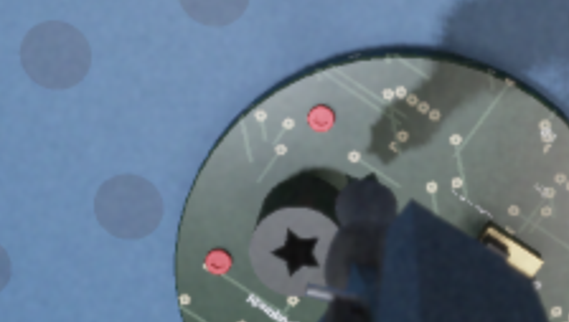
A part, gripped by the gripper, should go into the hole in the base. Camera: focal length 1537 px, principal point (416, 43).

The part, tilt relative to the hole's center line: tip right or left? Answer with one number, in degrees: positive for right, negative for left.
-5

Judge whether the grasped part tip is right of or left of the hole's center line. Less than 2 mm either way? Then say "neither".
Right

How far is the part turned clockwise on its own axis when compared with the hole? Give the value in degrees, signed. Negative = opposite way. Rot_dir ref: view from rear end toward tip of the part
-20

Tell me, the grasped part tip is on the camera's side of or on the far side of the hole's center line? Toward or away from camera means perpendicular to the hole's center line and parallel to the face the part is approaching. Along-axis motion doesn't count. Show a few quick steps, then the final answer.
Tip at (360, 190), hole at (297, 252)
Gap along the axis ≈ 0.7 mm
Pushed straight in, it lands at (360, 188)
Its miss has a component of 74.2 px towards the camera
Scale that way ≈ 6.05 px/mm
Offset = 74.2 / 6.05 = 12.3 mm
Answer: Camera's side

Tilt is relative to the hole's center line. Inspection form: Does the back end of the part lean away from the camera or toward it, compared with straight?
The back end leans 10° toward the camera.

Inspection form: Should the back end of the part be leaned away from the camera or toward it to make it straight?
The back end should be leaned 10° away from the camera.

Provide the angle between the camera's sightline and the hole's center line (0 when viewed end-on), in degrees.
22 deg

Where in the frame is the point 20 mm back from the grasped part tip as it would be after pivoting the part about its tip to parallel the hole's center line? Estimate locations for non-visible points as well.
(353, 237)
